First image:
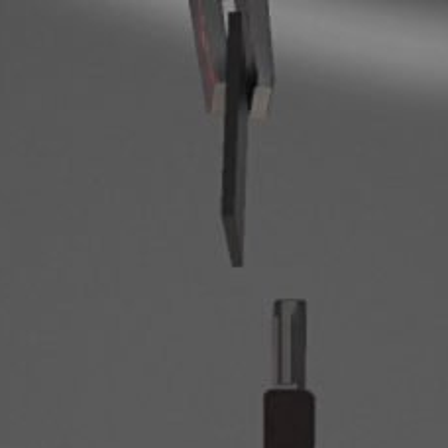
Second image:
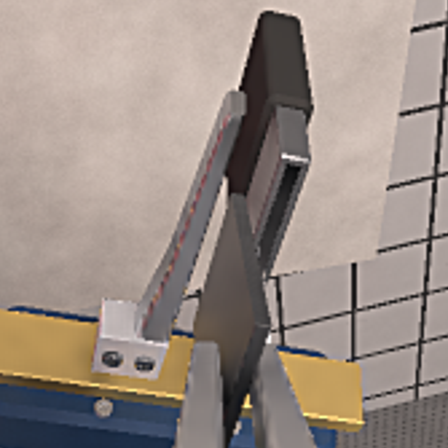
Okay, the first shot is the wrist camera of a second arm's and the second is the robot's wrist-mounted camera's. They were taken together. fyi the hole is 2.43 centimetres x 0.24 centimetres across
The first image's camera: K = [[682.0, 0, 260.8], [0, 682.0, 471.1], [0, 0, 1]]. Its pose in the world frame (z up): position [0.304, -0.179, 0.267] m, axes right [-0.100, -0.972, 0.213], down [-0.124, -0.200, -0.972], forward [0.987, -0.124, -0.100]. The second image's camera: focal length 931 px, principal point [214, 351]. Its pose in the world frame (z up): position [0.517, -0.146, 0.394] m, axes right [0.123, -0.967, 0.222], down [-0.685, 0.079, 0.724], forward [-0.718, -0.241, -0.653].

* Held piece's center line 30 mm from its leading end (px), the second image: [236, 390]
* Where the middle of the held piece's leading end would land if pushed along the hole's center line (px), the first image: [233, 308]
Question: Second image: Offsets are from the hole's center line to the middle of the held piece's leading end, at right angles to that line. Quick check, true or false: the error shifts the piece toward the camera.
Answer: True
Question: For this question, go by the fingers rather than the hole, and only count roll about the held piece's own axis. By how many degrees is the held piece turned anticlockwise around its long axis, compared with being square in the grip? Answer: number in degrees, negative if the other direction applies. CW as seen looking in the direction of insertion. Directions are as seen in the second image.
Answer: -13
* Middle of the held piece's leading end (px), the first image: [233, 244]
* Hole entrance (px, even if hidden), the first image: [286, 308]
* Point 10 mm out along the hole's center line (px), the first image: [287, 249]
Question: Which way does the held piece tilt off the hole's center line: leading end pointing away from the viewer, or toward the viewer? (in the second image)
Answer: Away
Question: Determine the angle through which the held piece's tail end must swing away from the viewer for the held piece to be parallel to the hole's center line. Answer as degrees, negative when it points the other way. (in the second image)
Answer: 8
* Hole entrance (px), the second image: [272, 226]
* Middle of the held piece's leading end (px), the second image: [217, 262]
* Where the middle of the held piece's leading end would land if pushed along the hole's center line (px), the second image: [216, 218]
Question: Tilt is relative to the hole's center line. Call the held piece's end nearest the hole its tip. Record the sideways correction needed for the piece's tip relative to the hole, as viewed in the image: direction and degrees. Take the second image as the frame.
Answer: Right, 4°
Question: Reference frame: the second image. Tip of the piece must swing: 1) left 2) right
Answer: 2
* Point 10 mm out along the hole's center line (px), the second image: [276, 267]
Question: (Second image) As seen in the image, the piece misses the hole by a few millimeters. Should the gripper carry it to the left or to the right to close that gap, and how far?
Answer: To the right, 8.9 mm
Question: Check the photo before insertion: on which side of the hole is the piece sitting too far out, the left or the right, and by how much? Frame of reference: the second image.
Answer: The left, 8.9 mm
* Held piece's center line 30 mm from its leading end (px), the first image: [239, 71]
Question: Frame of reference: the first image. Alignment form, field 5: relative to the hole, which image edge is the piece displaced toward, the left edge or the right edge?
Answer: Left edge
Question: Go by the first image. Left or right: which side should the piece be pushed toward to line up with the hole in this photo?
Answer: right
